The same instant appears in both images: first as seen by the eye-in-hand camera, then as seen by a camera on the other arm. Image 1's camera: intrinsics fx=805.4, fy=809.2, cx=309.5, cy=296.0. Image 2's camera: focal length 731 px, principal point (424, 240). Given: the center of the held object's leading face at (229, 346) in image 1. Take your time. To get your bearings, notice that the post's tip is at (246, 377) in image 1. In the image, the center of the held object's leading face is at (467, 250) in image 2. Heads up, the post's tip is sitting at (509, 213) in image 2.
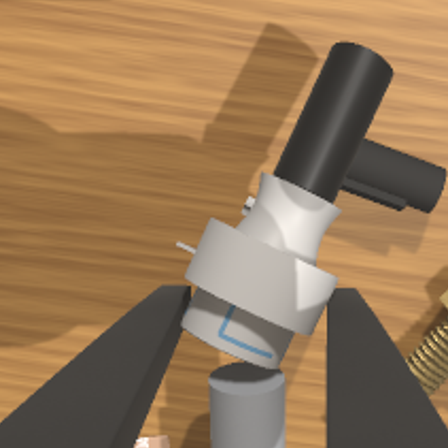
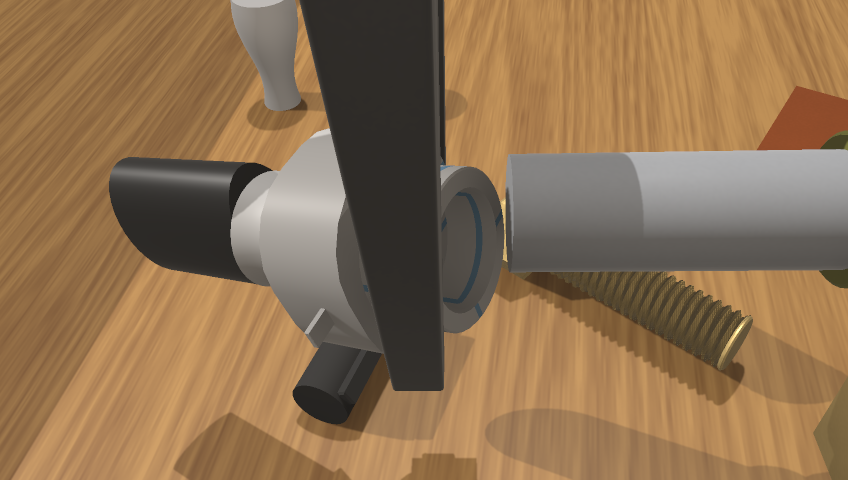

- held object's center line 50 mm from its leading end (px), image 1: (318, 154)
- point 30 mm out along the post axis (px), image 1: (244, 256)
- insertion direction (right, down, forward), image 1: [-0.01, 0.94, 0.35]
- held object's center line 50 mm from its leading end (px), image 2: (237, 224)
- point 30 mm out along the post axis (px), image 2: (315, 215)
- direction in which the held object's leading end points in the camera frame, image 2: [0.84, 0.09, -0.53]
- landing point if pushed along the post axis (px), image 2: (509, 250)
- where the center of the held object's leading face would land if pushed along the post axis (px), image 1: (229, 370)

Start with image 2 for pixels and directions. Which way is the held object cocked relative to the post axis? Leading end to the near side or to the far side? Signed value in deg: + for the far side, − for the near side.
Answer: -30

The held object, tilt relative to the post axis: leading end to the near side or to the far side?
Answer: near side

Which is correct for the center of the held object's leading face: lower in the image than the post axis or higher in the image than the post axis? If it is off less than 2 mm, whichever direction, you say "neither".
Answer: lower

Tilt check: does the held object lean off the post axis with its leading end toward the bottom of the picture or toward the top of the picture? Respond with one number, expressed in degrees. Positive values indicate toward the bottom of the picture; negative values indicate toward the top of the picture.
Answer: 5

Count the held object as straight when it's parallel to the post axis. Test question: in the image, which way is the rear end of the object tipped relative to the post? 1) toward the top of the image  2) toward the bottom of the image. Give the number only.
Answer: 1

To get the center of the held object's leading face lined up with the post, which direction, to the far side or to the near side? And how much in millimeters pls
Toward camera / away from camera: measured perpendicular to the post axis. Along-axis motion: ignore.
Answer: far side, 0.6 mm

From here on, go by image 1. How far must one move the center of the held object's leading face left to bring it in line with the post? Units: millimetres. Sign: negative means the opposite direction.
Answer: -4.0

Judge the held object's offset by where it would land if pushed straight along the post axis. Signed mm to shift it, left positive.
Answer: -4.0 mm

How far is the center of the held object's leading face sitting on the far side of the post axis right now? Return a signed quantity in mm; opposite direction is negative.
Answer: 4.0

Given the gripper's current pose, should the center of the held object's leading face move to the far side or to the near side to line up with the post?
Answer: near side

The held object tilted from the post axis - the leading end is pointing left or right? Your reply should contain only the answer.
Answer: left

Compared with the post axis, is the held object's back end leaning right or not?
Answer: yes
